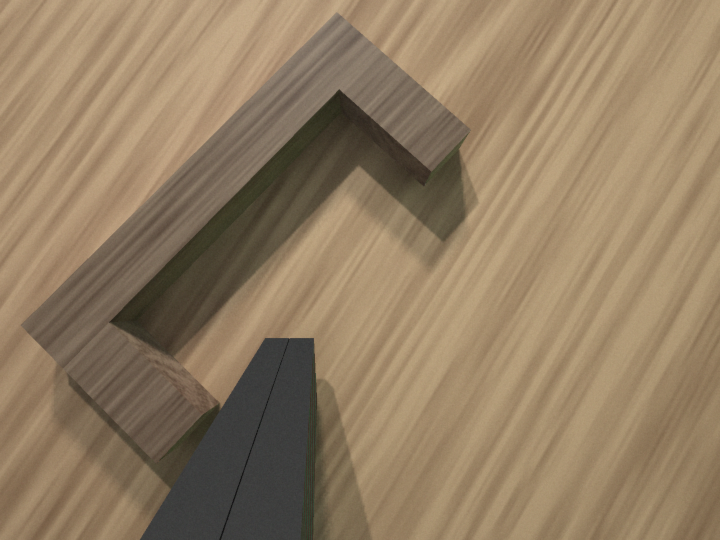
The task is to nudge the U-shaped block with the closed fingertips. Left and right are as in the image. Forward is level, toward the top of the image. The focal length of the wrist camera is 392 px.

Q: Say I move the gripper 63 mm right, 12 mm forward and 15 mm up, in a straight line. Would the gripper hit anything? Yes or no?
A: No
